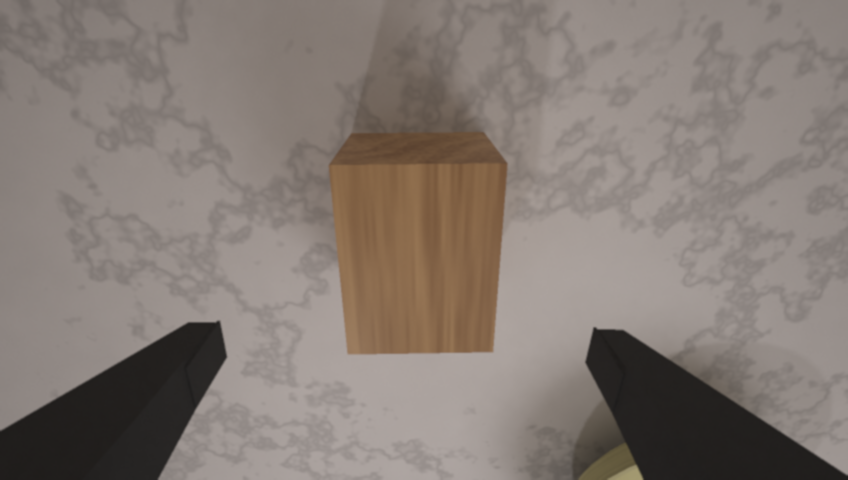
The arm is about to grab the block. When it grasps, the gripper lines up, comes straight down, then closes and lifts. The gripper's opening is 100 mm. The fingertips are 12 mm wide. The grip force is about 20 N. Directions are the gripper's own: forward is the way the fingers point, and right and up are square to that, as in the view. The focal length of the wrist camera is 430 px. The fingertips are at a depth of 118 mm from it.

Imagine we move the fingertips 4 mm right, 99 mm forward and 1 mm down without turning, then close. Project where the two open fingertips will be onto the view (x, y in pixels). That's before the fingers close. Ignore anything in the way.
[316, 213] and [523, 218]

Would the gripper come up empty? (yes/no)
no
